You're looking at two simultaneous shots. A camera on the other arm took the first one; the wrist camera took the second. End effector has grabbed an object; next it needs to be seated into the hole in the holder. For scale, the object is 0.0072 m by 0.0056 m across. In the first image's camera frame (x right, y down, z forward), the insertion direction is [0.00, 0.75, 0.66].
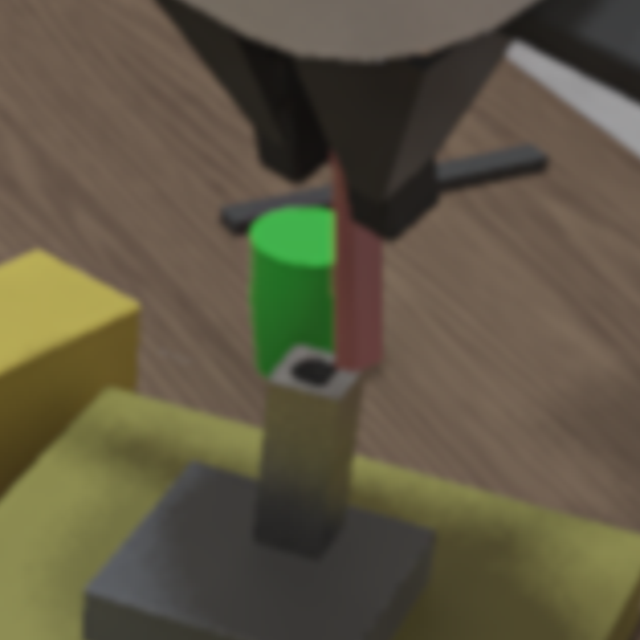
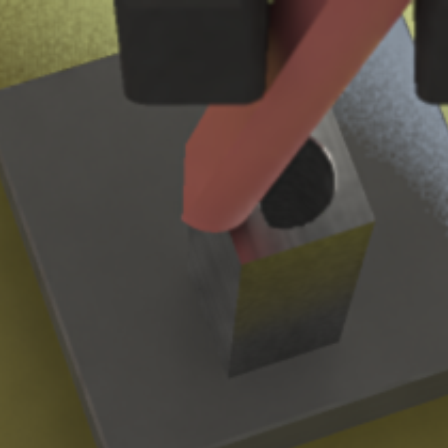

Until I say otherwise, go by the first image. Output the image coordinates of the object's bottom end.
[359, 364]
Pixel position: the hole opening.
[317, 371]
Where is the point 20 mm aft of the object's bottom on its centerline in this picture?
[358, 228]
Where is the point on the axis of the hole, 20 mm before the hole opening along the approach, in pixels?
[331, 248]
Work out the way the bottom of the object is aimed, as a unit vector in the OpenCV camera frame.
[0.10, 0.86, 0.51]
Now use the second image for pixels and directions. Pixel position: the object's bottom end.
[210, 186]
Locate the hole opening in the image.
[284, 178]
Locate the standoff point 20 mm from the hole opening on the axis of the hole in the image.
[304, 54]
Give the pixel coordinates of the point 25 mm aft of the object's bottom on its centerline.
[302, 48]
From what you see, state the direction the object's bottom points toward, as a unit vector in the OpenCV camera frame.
[-0.26, 0.11, 0.96]
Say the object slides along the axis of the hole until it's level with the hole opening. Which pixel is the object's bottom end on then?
[208, 202]
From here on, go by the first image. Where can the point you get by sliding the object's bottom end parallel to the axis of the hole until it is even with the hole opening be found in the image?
[357, 382]
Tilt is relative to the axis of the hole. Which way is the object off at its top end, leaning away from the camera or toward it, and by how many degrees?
Away from the camera, 9.9°
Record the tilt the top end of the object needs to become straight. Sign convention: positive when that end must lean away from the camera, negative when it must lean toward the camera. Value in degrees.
-9.9°
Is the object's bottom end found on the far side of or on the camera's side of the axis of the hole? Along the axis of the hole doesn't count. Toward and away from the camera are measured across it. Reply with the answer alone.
Camera's side
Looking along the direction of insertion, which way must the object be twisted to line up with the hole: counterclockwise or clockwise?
counterclockwise
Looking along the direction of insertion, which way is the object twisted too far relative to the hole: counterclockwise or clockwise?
clockwise
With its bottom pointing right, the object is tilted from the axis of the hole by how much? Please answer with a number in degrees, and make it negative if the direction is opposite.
7.3
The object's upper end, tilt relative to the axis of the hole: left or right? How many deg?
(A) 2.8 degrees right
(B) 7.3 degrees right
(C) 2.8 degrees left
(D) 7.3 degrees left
D
